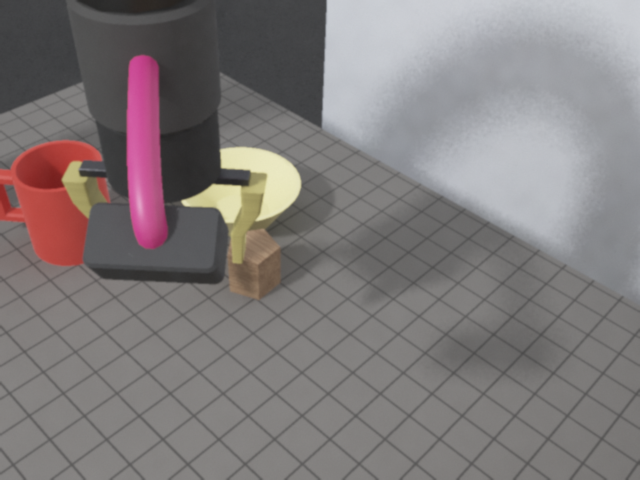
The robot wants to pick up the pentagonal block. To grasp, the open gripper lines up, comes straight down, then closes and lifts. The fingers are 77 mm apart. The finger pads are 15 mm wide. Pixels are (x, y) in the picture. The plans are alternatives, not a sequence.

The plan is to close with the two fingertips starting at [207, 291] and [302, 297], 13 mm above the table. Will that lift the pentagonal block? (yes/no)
no

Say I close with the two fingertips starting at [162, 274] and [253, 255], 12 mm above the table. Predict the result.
A finger hits the pentagonal block on the way in.

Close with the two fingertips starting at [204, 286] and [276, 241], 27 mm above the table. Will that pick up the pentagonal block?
Yes

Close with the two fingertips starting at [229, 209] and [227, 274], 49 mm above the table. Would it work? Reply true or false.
false

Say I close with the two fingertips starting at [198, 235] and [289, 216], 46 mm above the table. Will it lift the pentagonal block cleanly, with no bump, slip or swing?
No.
